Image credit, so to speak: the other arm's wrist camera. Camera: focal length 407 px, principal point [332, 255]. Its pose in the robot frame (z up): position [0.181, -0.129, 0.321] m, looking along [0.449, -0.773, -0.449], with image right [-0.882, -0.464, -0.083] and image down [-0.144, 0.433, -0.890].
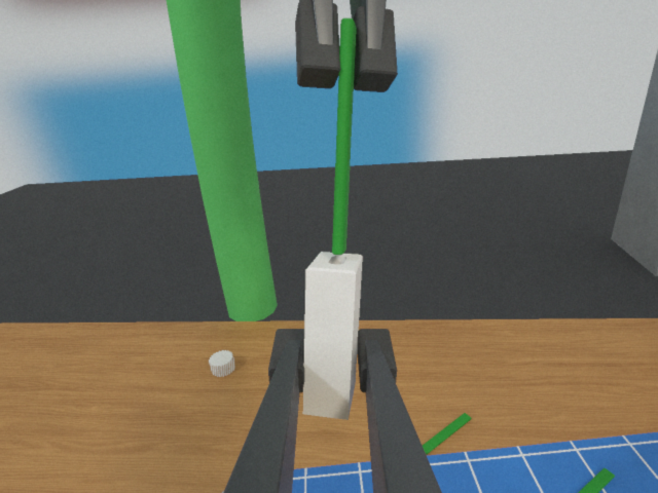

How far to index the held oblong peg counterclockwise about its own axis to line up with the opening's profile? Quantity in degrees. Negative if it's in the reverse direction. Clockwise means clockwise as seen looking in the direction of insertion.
0

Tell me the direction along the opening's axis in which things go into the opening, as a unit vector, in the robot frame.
[0.00, 0.25, -0.97]

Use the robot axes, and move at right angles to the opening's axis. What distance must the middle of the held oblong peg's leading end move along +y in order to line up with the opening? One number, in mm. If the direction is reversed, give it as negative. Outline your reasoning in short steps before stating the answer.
Move right ≈ -0.3 mm, along [-0.89, -0.43, -0.11]
Move to the far side ≈ -1.6 mm, along [0.45, -0.86, -0.22]
y: -0.3 × -0.43 + -1.6 × -0.86 = 1.5 mm
Answer: 1.5

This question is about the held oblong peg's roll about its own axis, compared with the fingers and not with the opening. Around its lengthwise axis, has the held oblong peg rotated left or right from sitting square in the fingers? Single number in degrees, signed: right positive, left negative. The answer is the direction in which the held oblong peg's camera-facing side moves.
-21

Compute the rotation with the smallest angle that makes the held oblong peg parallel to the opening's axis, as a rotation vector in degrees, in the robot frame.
[0, 0, 0]

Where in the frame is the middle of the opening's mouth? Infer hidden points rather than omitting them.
[337, 259]

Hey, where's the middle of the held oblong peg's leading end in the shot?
[339, 252]

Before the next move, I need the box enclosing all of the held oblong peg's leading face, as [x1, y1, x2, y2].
[332, 248, 346, 255]

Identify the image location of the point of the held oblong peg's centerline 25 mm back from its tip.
[342, 168]

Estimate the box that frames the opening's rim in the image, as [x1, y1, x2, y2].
[328, 255, 346, 264]

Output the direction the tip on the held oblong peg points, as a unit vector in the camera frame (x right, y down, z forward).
[-0.04, 0.97, 0.24]

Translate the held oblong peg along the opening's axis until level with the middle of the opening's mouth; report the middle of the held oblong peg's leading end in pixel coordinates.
[339, 258]

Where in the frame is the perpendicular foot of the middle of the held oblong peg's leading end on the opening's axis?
[338, 253]

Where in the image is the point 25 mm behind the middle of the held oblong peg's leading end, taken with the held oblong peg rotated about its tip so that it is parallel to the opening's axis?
[342, 168]
